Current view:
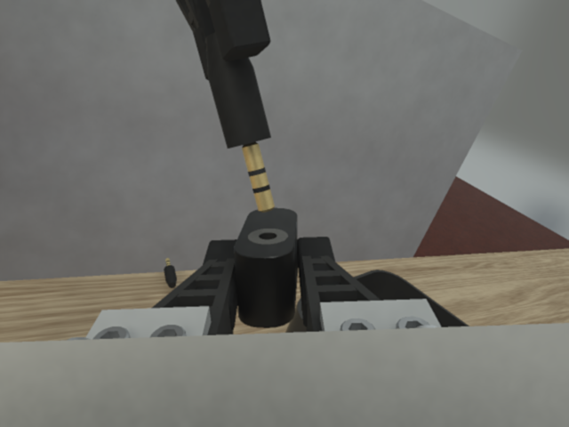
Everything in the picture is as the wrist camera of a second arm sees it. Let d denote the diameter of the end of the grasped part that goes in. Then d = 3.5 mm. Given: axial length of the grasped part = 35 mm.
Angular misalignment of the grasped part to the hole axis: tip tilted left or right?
Right

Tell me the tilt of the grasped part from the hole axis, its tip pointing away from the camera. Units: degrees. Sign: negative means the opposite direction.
-8.9

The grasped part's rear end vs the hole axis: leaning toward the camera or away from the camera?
Away

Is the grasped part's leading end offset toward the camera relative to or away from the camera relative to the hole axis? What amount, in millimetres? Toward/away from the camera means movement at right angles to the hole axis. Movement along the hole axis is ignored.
Toward, 2.2 mm

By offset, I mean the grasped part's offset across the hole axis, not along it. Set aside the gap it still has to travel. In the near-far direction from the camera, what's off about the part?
It's too near the camera.
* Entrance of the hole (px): (267, 236)
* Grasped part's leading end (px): (267, 210)
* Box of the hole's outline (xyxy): [258, 232, 277, 239]
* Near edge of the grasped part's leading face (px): (266, 211)
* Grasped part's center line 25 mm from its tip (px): (234, 86)
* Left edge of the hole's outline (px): (258, 236)
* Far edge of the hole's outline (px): (267, 232)
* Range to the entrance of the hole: 8.7 cm
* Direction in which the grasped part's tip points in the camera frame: [0.24, 0.95, 0.19]
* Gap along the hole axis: 6.6 mm
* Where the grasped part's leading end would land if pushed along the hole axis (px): (268, 240)
